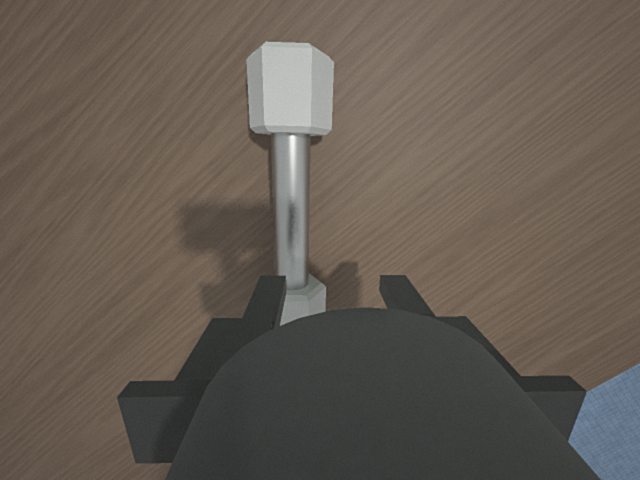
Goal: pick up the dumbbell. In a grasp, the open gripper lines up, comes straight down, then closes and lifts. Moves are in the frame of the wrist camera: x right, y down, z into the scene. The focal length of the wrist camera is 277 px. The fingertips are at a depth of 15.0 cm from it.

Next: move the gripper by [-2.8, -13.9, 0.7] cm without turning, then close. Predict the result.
The fingers miss it, and close on air.
